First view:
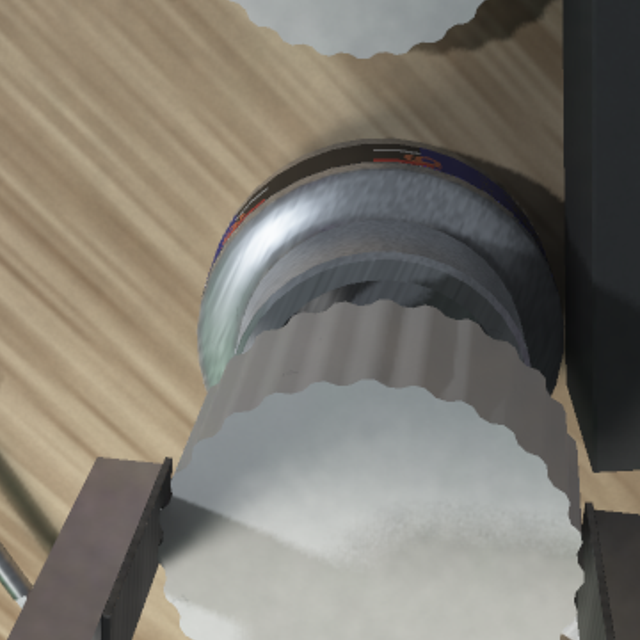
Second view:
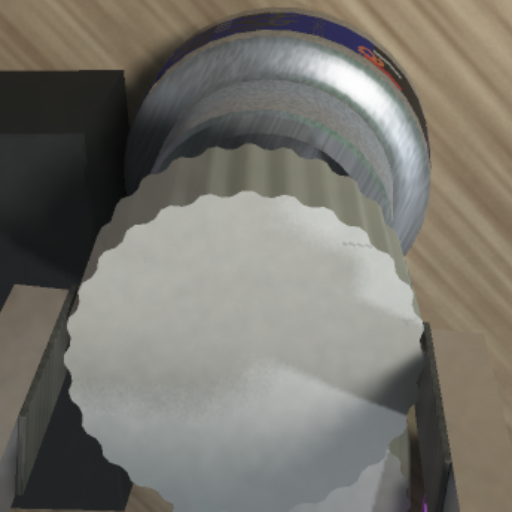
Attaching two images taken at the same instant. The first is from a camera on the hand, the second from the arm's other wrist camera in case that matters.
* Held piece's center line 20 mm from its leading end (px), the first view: [369, 561]
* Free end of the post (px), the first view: [382, 396]
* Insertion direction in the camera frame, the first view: [-0.05, -0.30, 0.95]
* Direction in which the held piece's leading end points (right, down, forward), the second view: [-0.03, -0.26, 0.97]
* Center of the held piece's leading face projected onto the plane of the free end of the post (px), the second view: [263, 229]
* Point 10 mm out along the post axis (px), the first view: [382, 425]

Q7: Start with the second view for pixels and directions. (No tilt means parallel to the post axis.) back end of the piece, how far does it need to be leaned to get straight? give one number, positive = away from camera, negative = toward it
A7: +6°

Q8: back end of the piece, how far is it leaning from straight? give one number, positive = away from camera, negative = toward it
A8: -6°
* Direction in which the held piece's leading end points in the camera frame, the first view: [0.06, -0.38, 0.92]
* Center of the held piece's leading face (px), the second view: [248, 297]

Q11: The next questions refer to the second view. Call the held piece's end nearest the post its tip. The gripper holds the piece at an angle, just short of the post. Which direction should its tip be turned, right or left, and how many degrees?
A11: Right, 5 degrees

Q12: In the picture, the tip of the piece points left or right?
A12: left
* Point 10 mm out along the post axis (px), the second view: [259, 255]
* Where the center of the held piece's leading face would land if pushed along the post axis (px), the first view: [383, 396]
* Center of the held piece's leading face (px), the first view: [384, 472]
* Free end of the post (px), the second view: [265, 229]

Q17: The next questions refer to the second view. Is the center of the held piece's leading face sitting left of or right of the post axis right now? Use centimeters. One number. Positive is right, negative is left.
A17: -0.02

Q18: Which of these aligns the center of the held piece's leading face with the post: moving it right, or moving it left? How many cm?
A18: Right, 0.02 cm
